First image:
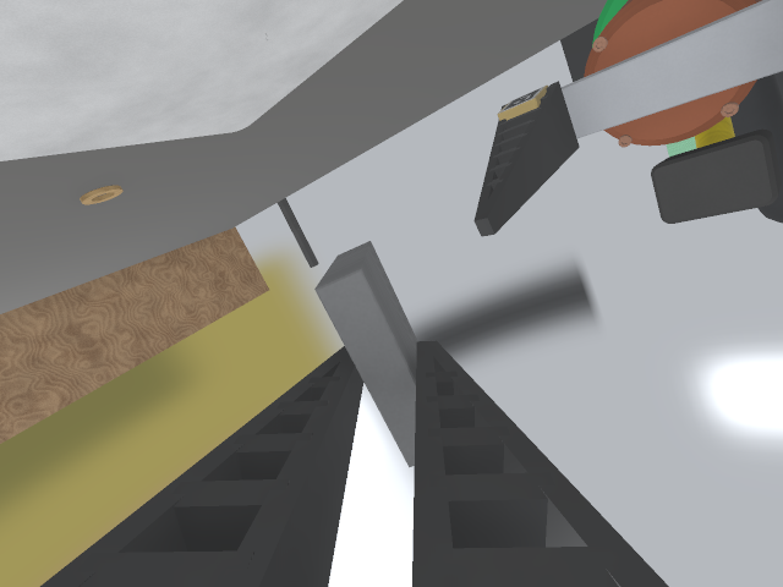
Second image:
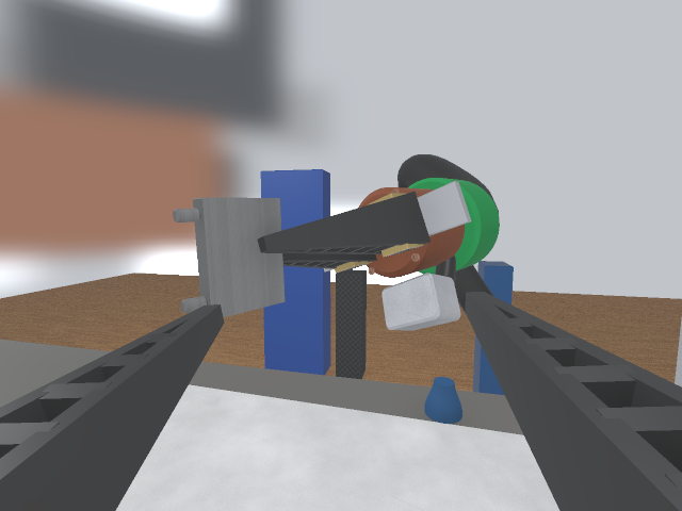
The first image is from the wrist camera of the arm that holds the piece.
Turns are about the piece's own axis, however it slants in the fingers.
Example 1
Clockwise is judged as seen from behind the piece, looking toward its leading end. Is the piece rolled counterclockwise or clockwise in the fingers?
Counterclockwise
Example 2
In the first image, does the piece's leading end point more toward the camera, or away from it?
Away
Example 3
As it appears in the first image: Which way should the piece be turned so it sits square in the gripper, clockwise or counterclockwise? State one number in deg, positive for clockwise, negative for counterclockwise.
20
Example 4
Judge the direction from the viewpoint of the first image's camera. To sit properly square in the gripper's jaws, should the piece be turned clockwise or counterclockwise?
Clockwise
